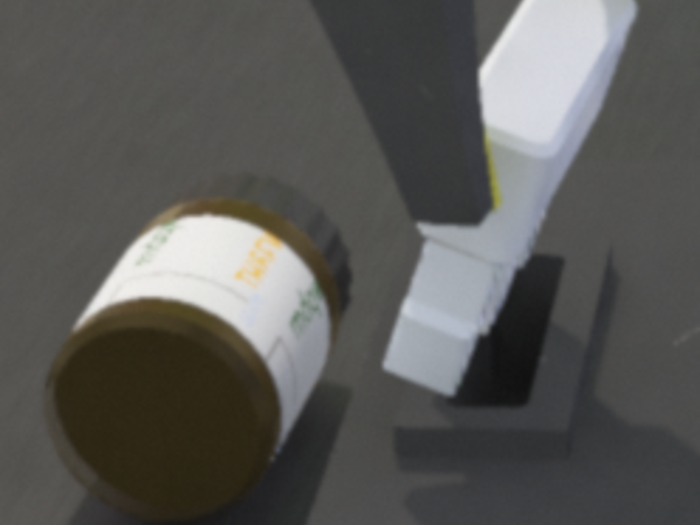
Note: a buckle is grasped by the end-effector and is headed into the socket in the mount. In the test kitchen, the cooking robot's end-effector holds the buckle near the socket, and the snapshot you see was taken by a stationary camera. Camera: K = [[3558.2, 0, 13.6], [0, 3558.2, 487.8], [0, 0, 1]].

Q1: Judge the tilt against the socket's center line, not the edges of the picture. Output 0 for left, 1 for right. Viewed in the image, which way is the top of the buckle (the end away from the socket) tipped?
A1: 1

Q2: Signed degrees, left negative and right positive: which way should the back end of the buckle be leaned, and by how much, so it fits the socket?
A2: -19°

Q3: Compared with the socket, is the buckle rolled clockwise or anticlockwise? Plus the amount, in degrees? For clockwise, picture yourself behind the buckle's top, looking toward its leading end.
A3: Clockwise, 7 deg

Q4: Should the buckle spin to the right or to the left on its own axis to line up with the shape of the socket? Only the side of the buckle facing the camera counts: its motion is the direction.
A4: Right

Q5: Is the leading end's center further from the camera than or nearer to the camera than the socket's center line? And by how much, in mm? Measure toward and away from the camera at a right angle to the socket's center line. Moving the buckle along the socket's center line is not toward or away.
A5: Nearer, 6.6 mm

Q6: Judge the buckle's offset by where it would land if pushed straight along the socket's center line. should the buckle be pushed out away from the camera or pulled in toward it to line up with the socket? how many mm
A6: pushed out away from the camera, 6.6 mm

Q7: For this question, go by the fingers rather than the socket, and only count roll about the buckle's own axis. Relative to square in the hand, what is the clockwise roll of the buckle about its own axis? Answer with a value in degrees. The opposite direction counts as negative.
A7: -7

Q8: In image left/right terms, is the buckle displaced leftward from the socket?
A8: Yes

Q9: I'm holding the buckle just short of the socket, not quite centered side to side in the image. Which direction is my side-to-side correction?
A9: Rightward.

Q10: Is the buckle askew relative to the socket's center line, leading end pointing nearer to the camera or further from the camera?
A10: Further

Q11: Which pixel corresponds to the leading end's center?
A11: (458, 308)

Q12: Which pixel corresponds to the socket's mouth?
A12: (507, 328)

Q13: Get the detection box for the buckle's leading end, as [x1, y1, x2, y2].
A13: [381, 227, 530, 396]

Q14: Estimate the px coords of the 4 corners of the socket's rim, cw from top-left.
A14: (489, 254), (566, 254), (527, 408), (443, 407)

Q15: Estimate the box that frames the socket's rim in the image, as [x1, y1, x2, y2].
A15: [443, 254, 566, 408]

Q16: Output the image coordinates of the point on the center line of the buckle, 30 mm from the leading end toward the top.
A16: (544, 71)

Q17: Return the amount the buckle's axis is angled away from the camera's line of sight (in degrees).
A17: 59 deg

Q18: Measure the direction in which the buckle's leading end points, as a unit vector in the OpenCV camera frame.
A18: [-0.22, 0.78, 0.58]

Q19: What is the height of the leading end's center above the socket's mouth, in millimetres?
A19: 5.8 mm

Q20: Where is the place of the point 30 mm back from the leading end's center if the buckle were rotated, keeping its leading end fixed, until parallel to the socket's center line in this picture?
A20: (445, 47)

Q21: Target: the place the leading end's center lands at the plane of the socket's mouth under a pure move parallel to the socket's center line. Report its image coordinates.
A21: (460, 357)
